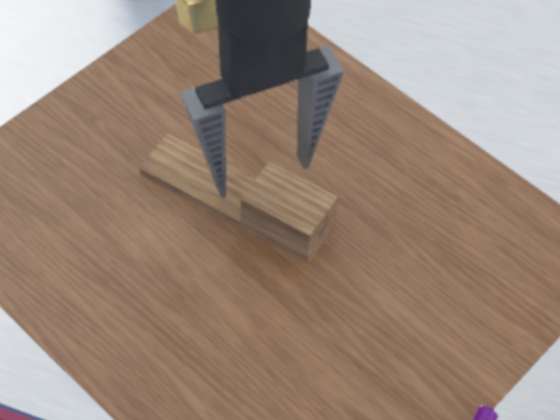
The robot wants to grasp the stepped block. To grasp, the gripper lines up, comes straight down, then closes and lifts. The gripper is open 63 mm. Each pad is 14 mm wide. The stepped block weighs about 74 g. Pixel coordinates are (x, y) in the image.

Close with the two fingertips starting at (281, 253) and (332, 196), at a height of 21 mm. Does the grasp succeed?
Yes
